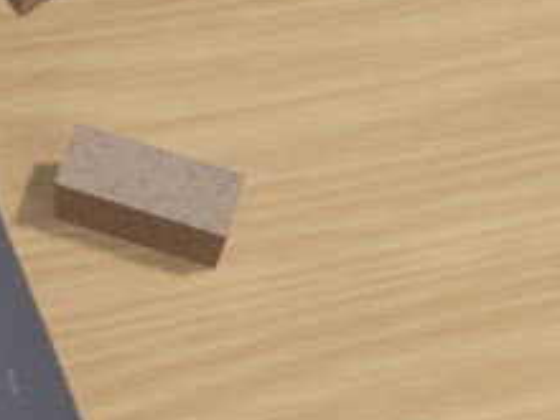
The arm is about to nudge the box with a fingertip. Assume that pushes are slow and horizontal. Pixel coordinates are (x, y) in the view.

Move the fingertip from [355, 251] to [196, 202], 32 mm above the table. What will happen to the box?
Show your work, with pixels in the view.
In the view, it goes mostly left.
The center of mass is at [147, 197]. Projected to the push's height, it's at [149, 186].
The push's line passes through the center of mass.
Pushing left, through the center of mass, slides it with almost no turn.
Answer: It slides along with almost no turn.
